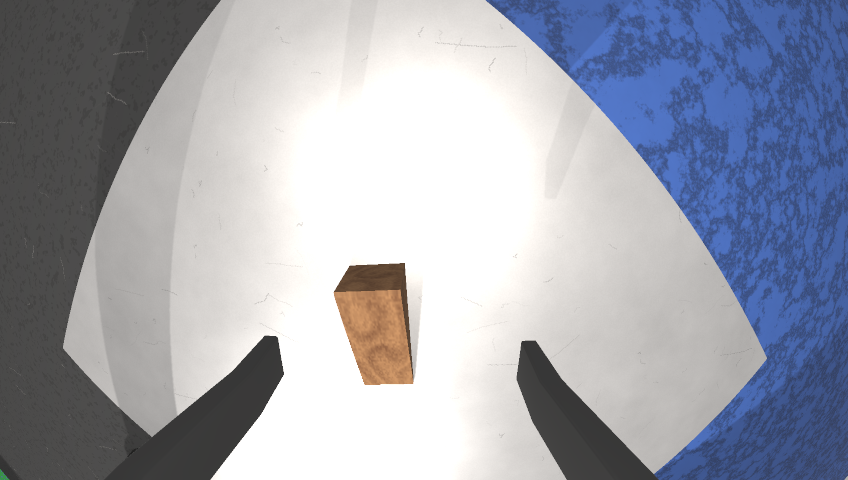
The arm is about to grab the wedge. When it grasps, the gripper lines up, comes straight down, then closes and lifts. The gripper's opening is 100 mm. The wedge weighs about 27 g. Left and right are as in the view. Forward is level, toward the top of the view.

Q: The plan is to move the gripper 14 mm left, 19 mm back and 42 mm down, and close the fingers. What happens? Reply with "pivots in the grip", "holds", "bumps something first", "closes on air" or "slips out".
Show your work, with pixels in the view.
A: Open fingertips: (287, 345) and (471, 350)
Their height above the table: 14 mm
Way in: clear.
The fingers overlap it by 9 mm from their tips.
Width at the pads: 28 mm
Once gripped, the pads press on it head-on.
Weight: about 27 g
Center of mass: (378, 320), 15 mm horizontally from the middle of where it's gripped
The pads can hold that.
Answer: holds
